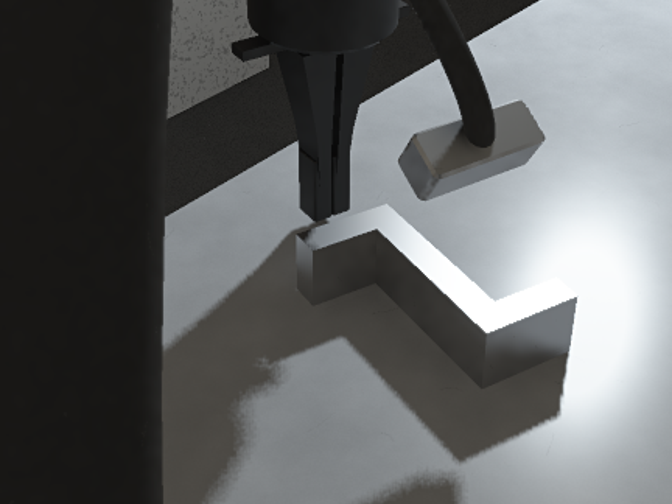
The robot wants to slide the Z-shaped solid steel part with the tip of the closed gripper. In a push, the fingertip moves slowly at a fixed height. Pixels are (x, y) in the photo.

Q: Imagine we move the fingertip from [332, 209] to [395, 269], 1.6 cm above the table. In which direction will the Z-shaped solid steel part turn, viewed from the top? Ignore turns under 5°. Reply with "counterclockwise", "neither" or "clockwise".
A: neither
